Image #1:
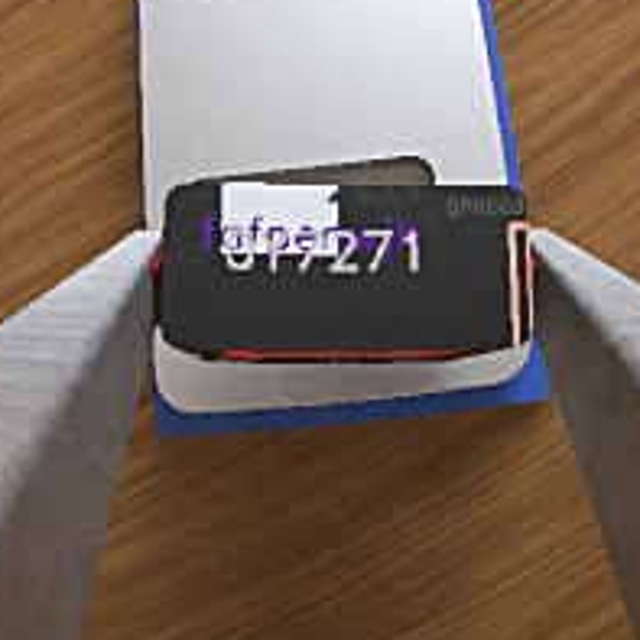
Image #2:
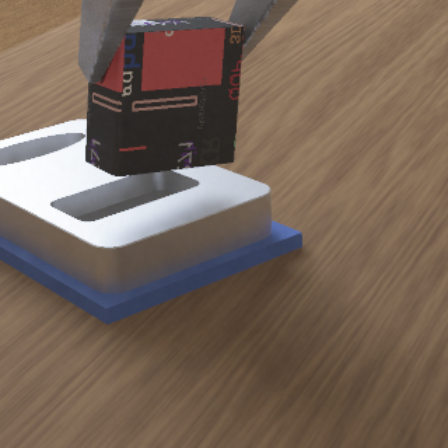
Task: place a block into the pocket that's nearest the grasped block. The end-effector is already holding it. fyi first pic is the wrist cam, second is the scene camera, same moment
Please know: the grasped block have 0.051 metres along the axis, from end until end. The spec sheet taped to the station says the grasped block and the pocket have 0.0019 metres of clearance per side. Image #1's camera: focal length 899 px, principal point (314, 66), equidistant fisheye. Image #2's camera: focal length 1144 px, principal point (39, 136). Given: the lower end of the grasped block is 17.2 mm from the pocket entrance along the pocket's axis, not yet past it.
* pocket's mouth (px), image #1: (310, 228)
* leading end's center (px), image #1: (328, 303)
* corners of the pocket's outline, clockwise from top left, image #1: (181, 180), (431, 152), (447, 276), (188, 302)
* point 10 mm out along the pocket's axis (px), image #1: (306, 220)
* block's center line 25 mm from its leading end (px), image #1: (336, 288)
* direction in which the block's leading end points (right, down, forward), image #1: [-0.04, 0.35, 0.93]
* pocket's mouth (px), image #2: (125, 193)
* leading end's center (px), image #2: (160, 161)
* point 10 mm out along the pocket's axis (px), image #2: (123, 169)
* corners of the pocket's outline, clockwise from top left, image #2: (44, 203), (160, 165), (205, 183), (86, 224)
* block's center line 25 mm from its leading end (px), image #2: (163, 95)
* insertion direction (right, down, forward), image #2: [0.08, 0.94, 0.32]
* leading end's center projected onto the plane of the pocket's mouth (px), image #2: (162, 203)
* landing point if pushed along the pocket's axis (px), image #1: (334, 310)

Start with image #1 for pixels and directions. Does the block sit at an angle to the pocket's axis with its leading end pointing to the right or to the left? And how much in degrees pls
8 degrees left

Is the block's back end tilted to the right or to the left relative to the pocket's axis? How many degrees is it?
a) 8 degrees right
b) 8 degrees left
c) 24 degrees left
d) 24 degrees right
a

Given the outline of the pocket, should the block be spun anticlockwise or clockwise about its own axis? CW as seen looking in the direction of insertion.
anticlockwise

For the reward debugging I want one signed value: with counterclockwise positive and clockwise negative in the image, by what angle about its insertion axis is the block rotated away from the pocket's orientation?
-5°

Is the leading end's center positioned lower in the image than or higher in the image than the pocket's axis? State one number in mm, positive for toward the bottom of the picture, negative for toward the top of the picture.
18

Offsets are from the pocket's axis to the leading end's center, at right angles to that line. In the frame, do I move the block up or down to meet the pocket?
up

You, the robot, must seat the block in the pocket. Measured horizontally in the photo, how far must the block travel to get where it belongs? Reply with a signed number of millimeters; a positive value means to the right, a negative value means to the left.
-5 mm

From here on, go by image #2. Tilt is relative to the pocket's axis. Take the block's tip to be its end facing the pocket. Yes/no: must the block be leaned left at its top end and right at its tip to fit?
yes

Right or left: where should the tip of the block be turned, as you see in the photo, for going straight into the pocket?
right
